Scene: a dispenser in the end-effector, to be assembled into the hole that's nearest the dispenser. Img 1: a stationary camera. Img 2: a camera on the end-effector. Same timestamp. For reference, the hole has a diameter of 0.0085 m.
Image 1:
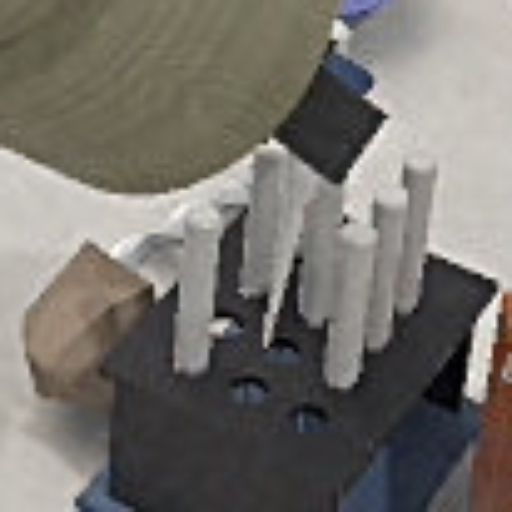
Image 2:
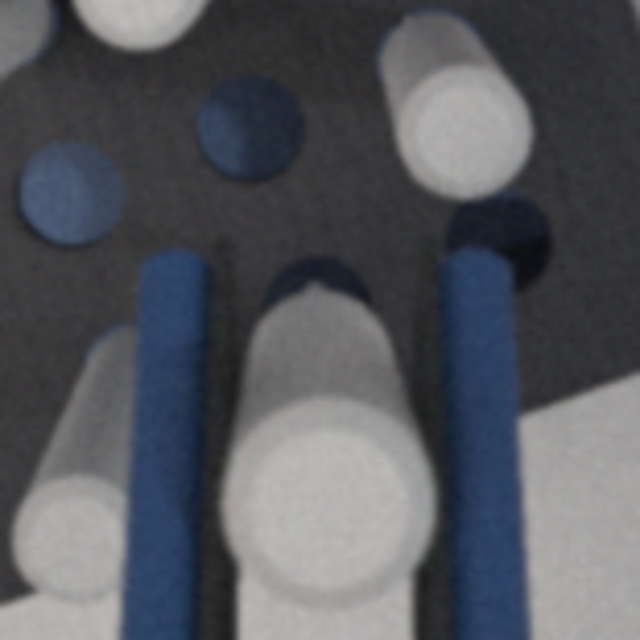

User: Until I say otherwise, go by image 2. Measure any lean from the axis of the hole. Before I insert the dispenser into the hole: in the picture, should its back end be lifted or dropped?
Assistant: Dropped
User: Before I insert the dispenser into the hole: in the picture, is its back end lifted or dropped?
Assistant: Lifted
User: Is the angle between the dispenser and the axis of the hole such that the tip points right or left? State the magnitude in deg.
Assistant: 1° left
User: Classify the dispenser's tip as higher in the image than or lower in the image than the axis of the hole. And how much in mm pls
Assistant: 3.7 mm higher
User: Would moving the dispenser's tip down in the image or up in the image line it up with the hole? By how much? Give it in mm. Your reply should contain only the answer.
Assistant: 3.7 mm down
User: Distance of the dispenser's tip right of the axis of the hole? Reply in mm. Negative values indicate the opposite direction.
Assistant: -0.1
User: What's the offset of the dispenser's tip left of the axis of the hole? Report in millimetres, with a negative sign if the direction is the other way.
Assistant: +0.1
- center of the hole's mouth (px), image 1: (249, 389)
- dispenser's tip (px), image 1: (265, 345)
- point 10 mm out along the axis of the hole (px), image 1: (252, 355)
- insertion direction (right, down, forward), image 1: [-0.04, 0.86, 0.51]
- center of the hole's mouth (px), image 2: (317, 309)
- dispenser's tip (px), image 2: (315, 290)
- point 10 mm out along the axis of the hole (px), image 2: (316, 337)
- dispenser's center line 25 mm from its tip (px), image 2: (318, 328)
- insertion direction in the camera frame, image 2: [0.00, -0.04, 1.00]
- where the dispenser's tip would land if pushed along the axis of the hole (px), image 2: (316, 262)
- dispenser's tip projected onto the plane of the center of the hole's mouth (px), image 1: (261, 382)
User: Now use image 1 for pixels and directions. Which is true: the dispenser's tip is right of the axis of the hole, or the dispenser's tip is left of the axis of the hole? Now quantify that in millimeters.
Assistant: 2.6 mm right
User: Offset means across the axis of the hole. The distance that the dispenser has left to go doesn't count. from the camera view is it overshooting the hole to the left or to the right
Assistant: to the right
